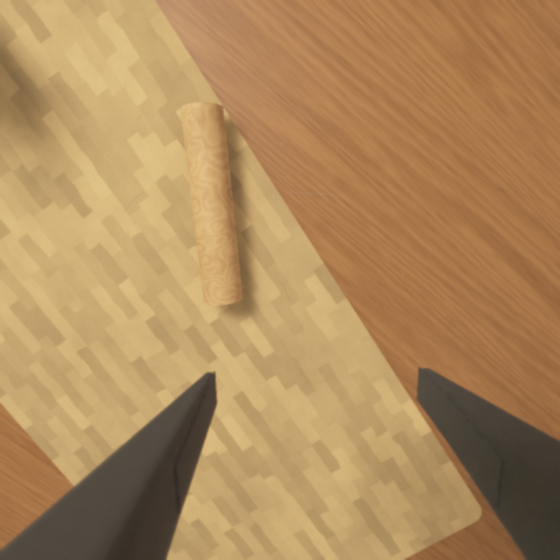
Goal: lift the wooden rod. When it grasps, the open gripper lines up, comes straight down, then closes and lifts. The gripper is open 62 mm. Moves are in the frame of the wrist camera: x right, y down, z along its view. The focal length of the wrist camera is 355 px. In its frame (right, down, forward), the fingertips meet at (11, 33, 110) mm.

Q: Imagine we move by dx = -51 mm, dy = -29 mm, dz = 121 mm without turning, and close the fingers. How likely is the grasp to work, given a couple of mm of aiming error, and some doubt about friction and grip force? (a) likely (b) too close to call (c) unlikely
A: b

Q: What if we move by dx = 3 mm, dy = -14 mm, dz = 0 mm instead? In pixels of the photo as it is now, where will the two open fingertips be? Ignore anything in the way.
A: (226, 342) and (427, 338)

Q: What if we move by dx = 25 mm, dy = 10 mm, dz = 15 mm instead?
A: (295, 402) and (471, 399)
